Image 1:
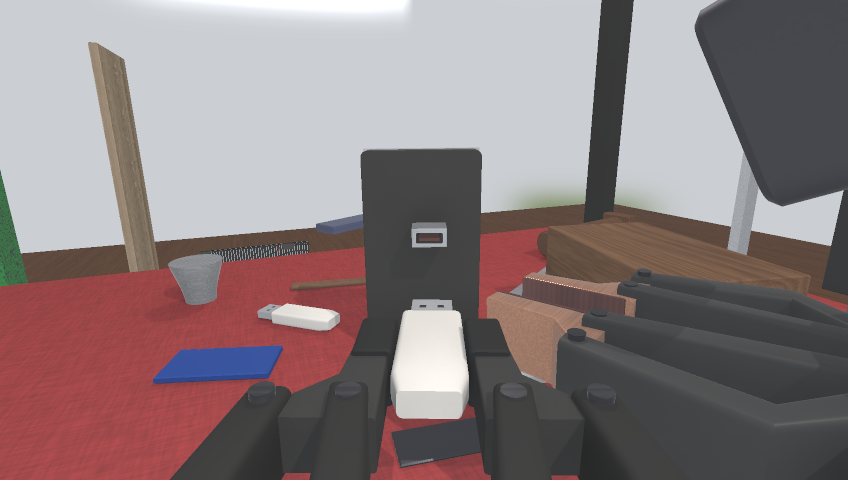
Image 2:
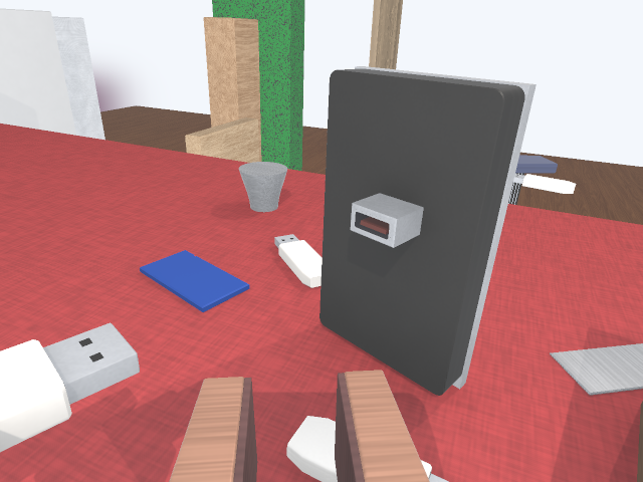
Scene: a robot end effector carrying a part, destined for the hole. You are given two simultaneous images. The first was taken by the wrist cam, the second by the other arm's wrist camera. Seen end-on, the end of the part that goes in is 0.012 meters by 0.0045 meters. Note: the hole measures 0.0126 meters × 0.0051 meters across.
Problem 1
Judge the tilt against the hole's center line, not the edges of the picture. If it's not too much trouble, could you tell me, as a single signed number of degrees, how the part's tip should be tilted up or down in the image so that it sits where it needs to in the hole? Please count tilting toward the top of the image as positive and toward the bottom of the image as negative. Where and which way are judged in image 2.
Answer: +2°
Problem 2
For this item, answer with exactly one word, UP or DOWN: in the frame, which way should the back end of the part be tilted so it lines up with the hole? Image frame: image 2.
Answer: DOWN
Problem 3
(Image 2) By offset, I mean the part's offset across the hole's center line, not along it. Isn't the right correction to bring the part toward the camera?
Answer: Yes
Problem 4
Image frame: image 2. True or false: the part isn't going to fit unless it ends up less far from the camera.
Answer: True
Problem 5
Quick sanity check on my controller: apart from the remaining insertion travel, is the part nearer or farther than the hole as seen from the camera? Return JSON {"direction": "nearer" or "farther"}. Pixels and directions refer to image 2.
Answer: {"direction": "farther"}
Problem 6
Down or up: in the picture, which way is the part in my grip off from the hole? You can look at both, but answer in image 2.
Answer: down
